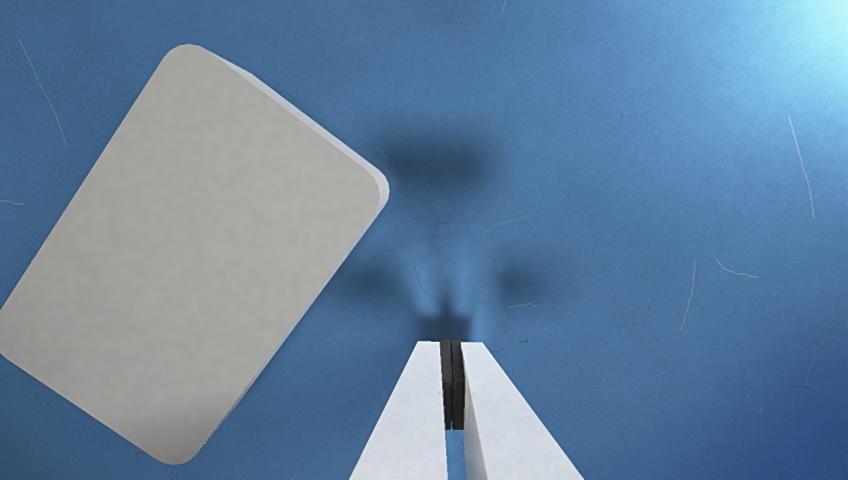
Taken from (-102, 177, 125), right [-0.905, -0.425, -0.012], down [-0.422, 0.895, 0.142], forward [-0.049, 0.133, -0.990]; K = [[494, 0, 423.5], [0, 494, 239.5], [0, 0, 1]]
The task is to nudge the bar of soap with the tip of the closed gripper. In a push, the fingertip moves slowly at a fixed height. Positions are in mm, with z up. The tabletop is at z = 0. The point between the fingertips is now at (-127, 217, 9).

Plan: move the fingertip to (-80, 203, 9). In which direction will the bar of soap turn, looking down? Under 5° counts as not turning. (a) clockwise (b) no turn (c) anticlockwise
c
